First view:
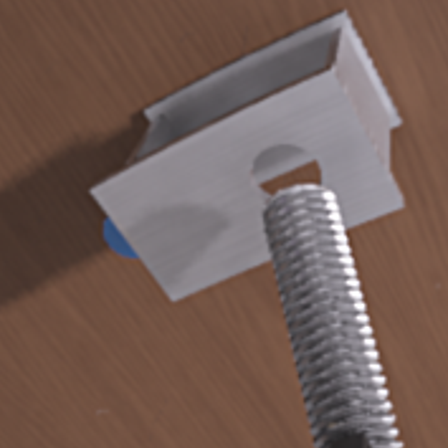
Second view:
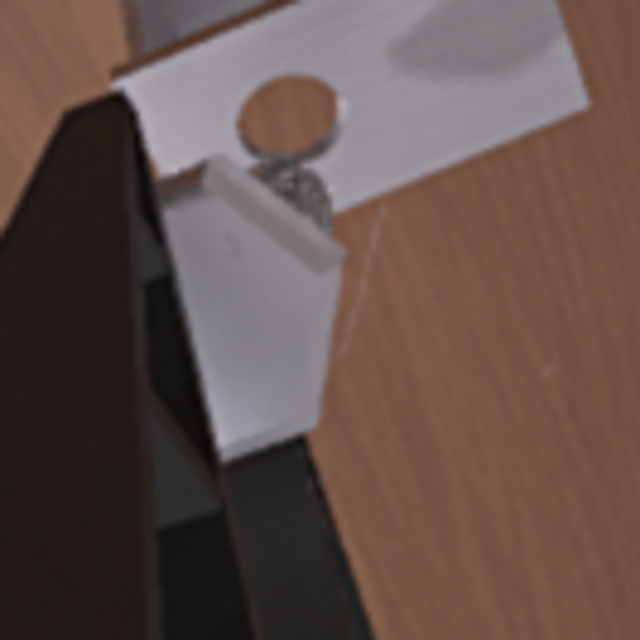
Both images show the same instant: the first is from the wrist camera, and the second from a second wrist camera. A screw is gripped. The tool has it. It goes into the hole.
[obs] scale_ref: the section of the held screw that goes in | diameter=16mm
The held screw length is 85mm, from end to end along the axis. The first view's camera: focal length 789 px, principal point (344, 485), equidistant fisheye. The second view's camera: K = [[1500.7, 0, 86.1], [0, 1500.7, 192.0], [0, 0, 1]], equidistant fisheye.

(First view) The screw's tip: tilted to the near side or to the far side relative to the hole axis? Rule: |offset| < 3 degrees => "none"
near side

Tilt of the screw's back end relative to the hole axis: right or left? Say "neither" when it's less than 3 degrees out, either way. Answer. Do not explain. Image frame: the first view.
right

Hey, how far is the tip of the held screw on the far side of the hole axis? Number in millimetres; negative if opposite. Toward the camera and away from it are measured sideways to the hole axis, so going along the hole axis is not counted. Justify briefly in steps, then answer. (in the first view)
The first view: tip at (297, 204), hole at (285, 176)
The second view: tip at (278, 211), hole at (291, 121)
Let g be the gap along the axis, d the offset away from the first view's camera, and s the offset to the right in the first view
s ≈ 3.9 mm
In the first view it looks 5.2 mm out along the axis: 0.45 g + 0.89 d - 0.02 s = 5.2
In the second view it looks 11.6 mm out along the axis: 0.56 g - 0.71 d - 0.44 s = 11.6
Solving: g = 19.1 mm, d = -3.7 mm
Final answer: -3.7

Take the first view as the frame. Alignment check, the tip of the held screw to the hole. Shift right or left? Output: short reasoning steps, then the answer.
Tip at (297, 204), hole at (285, 176)
Gap along the axis ≈ 19.1 mm
Pushed straight in, it lands at (305, 166)
Its miss has a component of 17.1 px right
Scale that way ≈ 4.39 px/mm
Offset = 17.1 / 4.39 = 3.9 mm
Final answer: left
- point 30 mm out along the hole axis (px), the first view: (269, 242)
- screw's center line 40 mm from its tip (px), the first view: (340, 379)
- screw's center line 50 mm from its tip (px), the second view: (234, 266)
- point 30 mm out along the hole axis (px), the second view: (326, 241)
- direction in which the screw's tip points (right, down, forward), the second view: [0.22, -0.11, 0.97]
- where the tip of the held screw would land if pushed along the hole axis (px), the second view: (259, 138)

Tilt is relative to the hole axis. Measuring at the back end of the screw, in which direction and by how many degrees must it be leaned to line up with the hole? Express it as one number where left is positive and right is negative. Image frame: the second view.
-6°

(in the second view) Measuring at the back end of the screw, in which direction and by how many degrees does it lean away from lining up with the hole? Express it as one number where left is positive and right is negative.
+6°
